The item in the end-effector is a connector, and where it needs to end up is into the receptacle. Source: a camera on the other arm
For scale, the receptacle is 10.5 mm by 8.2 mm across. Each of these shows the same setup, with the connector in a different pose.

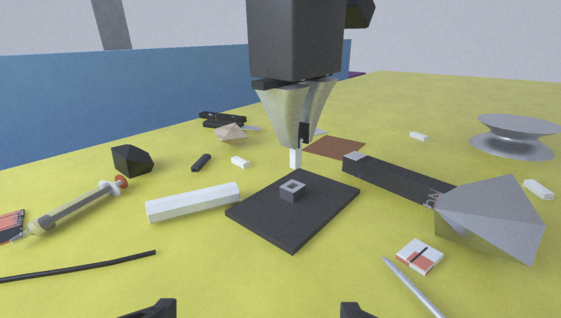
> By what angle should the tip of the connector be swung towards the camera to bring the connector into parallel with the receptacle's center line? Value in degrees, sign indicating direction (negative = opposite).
0
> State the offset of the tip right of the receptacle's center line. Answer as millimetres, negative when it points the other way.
3.0
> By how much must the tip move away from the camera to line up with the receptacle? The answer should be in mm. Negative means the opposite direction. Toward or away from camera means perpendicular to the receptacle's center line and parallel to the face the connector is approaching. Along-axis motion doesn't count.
1.3
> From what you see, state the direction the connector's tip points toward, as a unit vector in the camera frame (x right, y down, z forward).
[0.01, 0.91, 0.42]

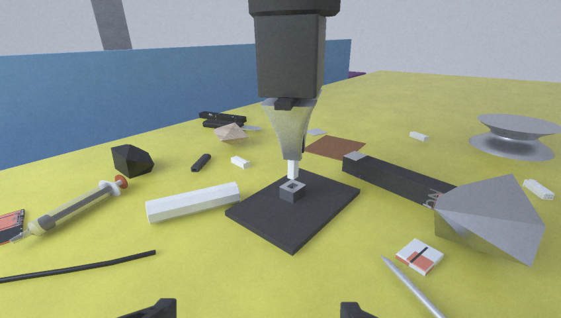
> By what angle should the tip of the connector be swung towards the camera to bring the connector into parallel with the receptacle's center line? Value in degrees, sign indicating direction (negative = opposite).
-2
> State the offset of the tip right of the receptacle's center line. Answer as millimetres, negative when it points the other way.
0.2
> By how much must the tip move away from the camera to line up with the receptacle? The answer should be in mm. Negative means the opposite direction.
-2.0
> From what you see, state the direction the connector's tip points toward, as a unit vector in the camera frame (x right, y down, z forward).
[-0.01, 0.92, 0.39]

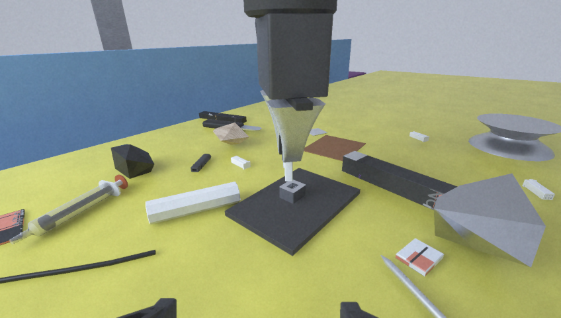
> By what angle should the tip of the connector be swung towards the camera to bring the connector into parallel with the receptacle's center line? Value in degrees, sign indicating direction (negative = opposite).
1
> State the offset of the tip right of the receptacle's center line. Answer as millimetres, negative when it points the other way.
-3.6
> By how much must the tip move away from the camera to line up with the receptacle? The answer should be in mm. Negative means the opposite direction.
1.7
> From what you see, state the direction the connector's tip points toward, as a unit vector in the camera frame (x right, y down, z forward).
[0.03, 0.90, 0.43]

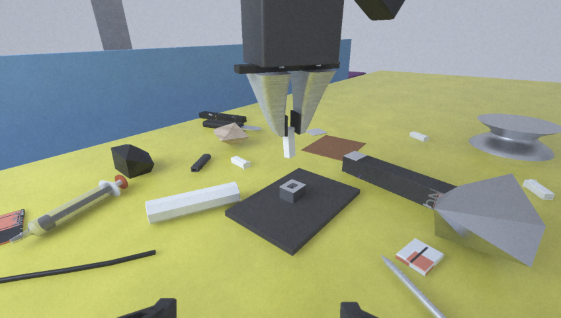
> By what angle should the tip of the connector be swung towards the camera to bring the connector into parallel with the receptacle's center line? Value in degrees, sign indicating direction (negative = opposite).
0
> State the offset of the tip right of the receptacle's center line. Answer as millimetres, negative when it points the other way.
-2.8
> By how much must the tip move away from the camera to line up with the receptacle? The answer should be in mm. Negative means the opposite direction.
-6.2
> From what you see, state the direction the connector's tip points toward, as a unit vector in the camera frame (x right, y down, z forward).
[0.07, 0.91, 0.41]
